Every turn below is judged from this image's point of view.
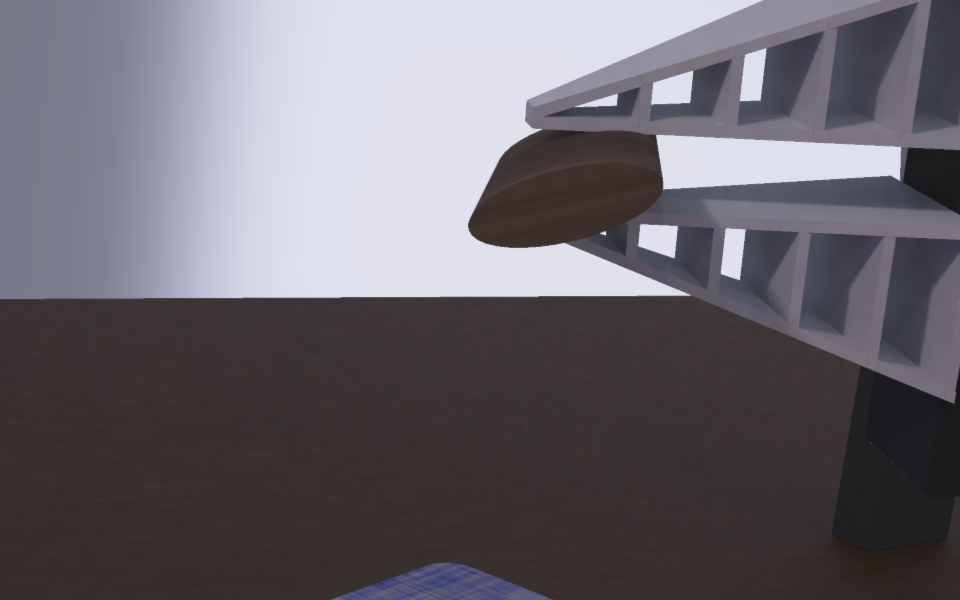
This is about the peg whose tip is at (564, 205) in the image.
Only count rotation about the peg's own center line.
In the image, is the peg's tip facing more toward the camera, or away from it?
Toward

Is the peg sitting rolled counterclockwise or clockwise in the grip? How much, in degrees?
18 degrees counterclockwise

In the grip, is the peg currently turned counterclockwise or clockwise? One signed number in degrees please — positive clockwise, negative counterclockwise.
-18
